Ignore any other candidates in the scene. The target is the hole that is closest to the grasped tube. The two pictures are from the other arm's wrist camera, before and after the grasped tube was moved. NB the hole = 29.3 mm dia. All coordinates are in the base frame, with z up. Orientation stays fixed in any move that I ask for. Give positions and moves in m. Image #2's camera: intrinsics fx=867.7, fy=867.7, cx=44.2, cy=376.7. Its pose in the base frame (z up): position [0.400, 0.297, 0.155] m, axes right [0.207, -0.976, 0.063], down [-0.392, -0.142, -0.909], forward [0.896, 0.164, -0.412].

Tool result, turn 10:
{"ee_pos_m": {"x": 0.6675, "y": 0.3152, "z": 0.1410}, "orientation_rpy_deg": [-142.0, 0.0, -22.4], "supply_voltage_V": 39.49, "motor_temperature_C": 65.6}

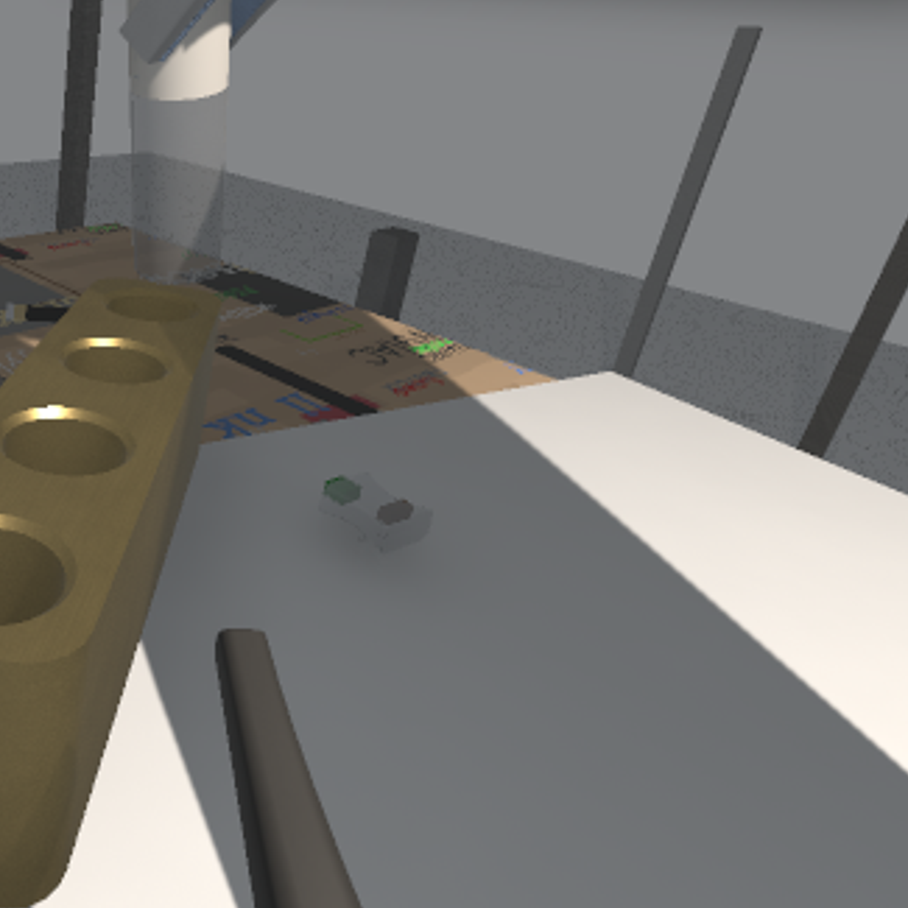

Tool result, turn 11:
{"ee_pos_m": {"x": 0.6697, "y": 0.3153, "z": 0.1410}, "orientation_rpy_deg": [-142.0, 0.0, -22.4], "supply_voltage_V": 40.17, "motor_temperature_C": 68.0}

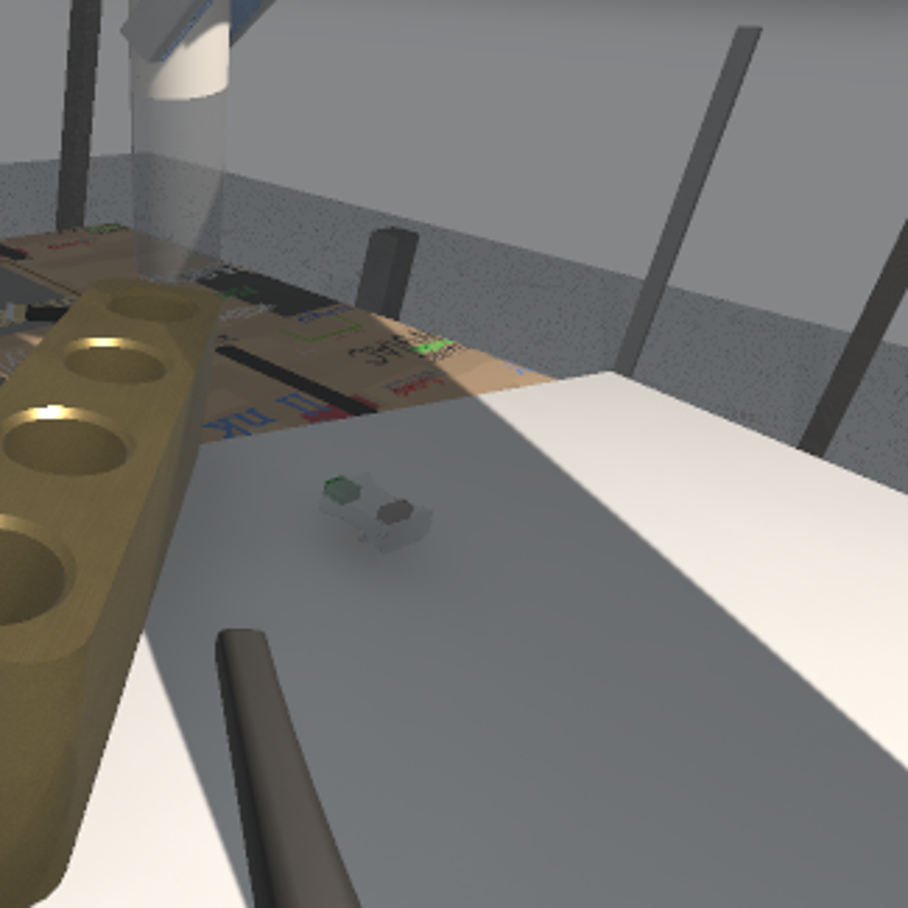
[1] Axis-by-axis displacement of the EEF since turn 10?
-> {"x": 0.0022, "y": 0.0001, "z": 0.0000}
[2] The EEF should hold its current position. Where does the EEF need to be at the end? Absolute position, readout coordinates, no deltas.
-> {"x": 0.6697, "y": 0.3153, "z": 0.1410}
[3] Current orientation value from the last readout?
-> [-142.0, 0.0, -22.4]
